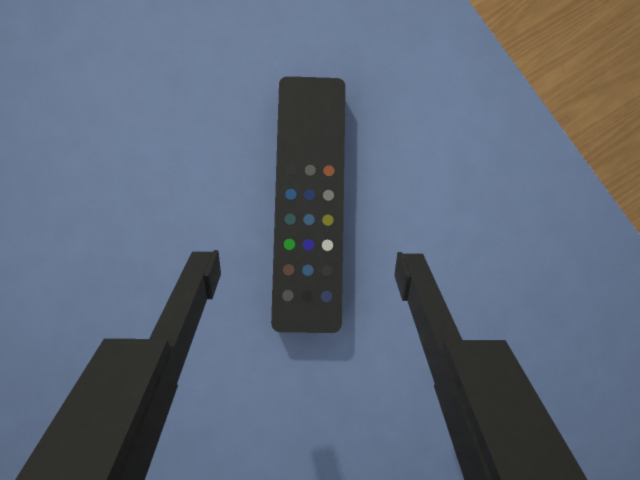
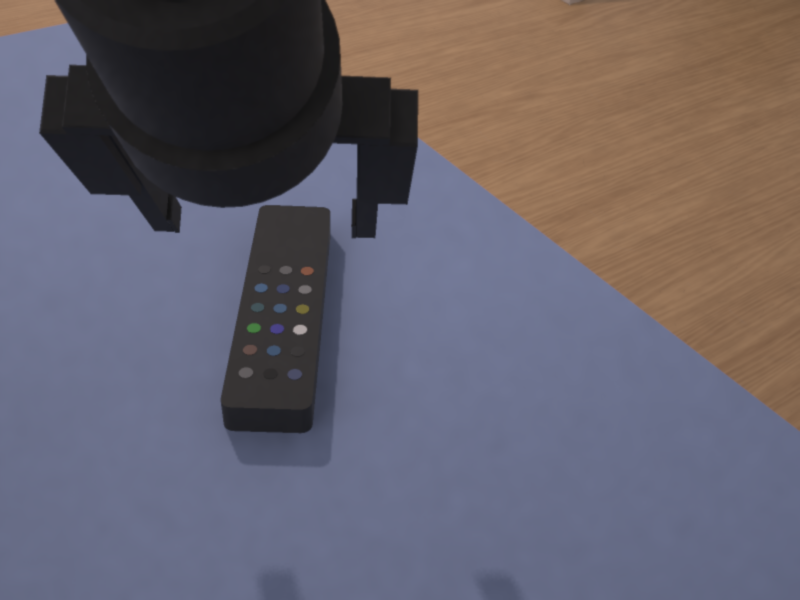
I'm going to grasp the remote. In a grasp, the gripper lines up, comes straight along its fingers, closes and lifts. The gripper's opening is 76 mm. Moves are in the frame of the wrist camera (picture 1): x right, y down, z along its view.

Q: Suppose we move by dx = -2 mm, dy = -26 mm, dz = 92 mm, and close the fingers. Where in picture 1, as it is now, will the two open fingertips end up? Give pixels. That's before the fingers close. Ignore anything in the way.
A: (251, 215) and (367, 217)

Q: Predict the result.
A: It's held firmly, and lifts cleanly.

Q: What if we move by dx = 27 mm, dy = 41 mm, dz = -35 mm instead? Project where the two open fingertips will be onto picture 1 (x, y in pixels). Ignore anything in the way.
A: (273, 387) and (491, 388)

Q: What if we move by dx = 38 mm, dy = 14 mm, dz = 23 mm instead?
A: (310, 288) and (464, 290)
